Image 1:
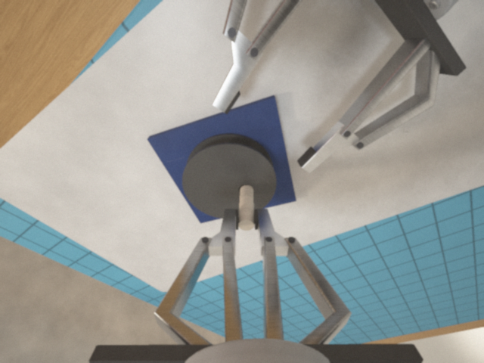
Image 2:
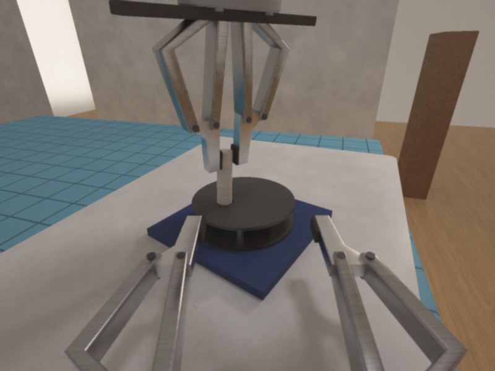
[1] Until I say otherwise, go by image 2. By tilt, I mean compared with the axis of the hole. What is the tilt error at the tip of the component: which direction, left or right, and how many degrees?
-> Left, 2.5°
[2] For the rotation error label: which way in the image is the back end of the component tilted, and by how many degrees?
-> Right, 2.5°
